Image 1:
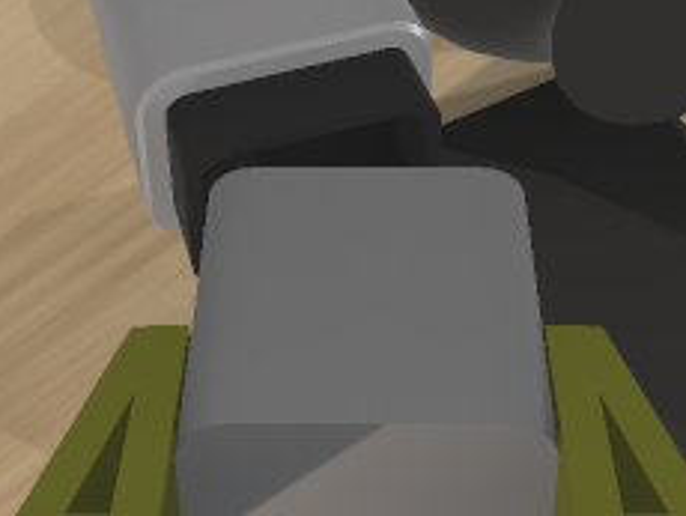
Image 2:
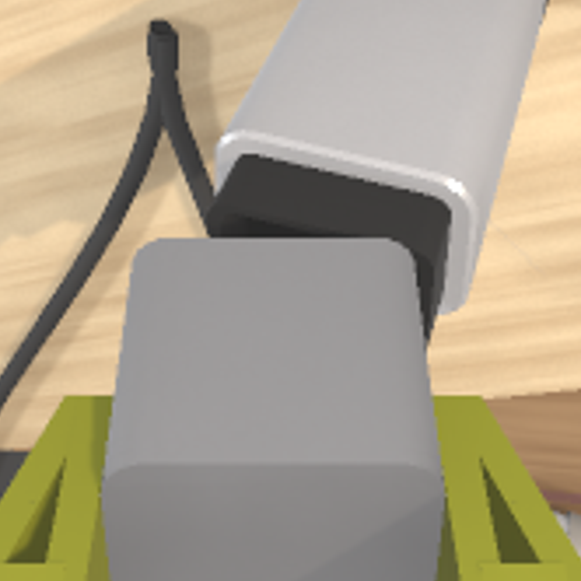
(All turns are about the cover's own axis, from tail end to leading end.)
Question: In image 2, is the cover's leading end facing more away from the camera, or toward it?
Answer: away
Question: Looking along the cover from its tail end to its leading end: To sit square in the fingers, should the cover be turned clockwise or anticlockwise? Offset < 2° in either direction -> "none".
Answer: none
